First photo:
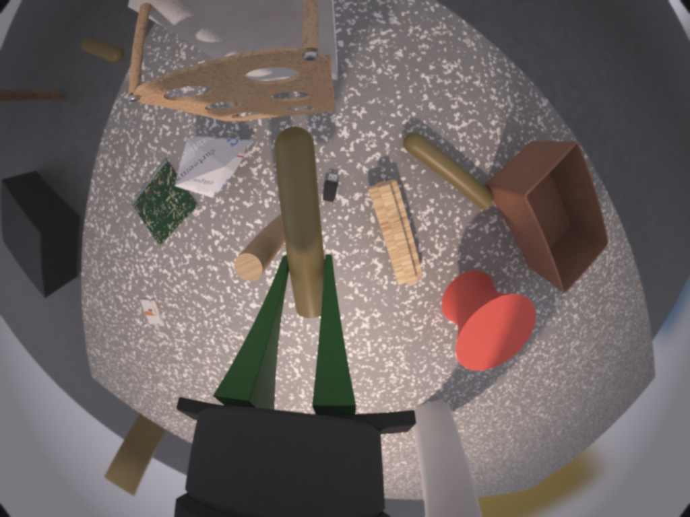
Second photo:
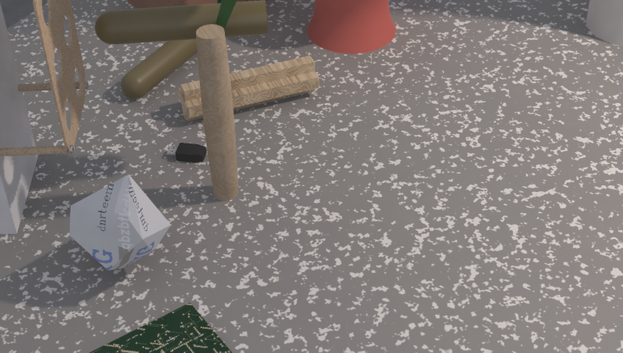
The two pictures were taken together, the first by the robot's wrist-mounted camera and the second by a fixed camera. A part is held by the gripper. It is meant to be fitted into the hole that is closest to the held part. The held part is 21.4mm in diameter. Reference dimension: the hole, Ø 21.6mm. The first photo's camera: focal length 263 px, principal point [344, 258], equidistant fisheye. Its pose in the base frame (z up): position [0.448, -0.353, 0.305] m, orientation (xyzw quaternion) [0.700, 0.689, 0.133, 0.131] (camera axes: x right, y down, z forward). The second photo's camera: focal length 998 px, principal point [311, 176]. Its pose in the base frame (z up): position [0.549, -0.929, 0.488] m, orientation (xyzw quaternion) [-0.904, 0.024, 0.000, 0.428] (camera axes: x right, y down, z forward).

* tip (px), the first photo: [292, 127]
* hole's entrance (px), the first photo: [290, 96]
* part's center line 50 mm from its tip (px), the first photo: [301, 218]
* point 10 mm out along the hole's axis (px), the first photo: [290, 114]
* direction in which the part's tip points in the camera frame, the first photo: [-0.07, -0.93, -0.36]
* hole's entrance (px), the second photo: [67, 30]
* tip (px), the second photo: [95, 28]
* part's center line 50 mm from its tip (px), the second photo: [175, 23]
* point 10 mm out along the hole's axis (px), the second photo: [83, 29]
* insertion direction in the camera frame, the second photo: [-1.00, 0.04, -0.02]
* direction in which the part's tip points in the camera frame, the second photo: [-1.00, 0.08, -0.06]
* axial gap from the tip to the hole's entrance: 17.0 mm
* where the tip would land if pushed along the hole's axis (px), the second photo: [68, 29]
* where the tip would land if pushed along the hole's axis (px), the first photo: [292, 96]
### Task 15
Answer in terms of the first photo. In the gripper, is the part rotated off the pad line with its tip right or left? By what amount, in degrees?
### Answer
left, 3°
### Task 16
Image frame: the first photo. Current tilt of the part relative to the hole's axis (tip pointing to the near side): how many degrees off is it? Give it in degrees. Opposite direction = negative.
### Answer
-1
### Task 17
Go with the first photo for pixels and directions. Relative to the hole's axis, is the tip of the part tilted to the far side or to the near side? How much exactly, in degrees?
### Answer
far side, 1°
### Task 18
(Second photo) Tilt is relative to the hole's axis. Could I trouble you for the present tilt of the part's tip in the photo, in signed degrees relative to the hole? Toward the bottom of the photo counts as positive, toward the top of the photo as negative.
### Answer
+2°
